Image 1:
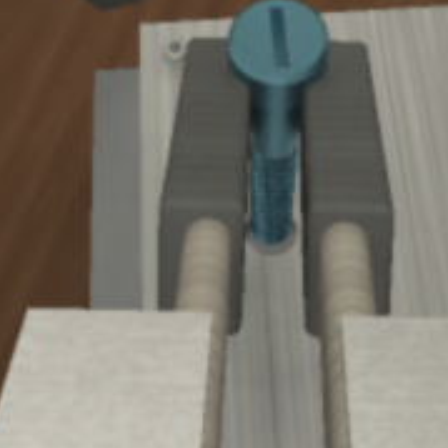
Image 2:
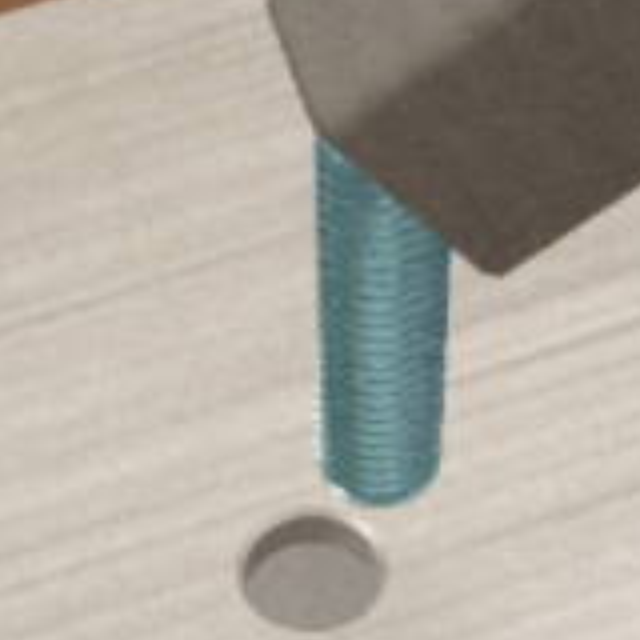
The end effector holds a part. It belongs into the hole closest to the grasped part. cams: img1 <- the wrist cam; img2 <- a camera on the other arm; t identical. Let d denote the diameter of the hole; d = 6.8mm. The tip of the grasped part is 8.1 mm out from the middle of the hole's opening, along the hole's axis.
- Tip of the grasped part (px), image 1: [270, 225]
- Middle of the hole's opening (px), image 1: [271, 229]
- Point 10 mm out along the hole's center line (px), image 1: [273, 196]
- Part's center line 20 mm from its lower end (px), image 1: [273, 151]
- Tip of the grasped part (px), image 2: [378, 460]
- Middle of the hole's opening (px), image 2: [312, 568]
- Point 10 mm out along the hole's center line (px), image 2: [310, 447]
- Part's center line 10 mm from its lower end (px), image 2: [381, 326]
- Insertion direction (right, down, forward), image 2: [0.06, 0.51, 0.86]
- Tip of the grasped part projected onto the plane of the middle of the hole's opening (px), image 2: [376, 557]
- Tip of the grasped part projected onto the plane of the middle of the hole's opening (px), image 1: [269, 252]
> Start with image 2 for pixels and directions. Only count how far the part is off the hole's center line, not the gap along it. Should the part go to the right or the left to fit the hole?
It should go to the left.
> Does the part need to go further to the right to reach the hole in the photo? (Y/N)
N
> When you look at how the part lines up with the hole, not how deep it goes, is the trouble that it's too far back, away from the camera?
Yes
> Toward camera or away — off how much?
1 mm away from the camera.
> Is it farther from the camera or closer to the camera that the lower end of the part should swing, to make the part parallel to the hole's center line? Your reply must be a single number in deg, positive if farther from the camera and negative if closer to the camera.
0.0
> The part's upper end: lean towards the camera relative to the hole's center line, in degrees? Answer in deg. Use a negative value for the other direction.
0.0
